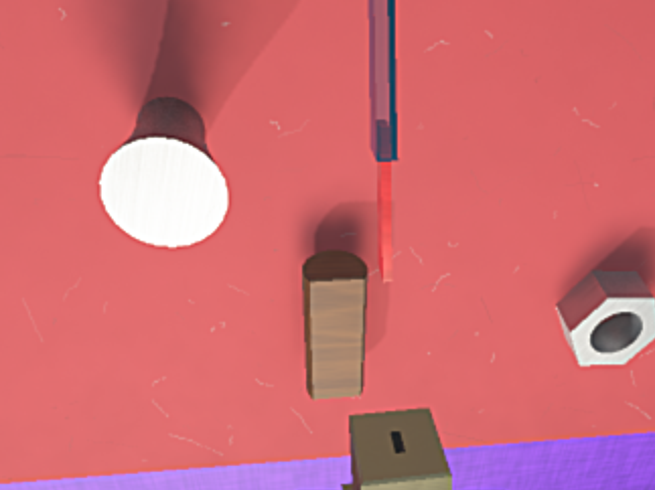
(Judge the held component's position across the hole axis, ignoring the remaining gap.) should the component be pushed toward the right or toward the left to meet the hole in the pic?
toward the right

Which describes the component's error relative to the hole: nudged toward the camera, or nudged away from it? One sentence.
It's nudged toward the camera.

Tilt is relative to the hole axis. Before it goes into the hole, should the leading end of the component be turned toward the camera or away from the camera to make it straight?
away
